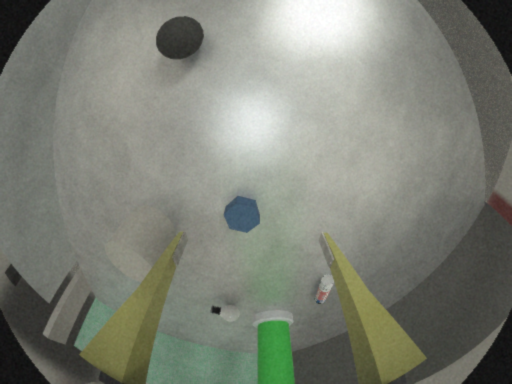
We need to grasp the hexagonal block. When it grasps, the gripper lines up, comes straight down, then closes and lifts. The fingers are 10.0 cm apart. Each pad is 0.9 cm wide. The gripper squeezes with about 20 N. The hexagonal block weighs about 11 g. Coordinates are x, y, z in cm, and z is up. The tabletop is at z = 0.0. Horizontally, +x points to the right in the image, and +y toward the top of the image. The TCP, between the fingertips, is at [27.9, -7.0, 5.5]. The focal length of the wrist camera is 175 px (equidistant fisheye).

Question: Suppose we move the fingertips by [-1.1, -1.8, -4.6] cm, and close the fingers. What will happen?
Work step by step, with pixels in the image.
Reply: Open fingertips: [194, 218] and [292, 219]
Their height above the table: 0.9 cm
Way in: clear.
The fingers overlap it by 0.6 cm from their tips.
Width at the pads: 3.2 cm
Once gripped, the pads press on it about 5° from head-on.
Weight: about 11 g
Center of mass: [242, 214], 0.5 cm horizontally from the middle of where it's gripped
The pads can hold that.
Answer: It's held firmly, and lifts cleanly.

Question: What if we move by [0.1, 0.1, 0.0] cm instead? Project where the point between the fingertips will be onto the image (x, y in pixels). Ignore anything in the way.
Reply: [254, 237]

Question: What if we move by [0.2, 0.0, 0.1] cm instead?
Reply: [255, 239]

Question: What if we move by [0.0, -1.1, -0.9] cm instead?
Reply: [253, 240]

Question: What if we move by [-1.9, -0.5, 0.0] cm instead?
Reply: [227, 242]

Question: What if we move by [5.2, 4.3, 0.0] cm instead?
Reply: [335, 184]

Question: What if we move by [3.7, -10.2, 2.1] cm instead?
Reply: [288, 315]

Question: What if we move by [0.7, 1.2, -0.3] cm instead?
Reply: [263, 223]
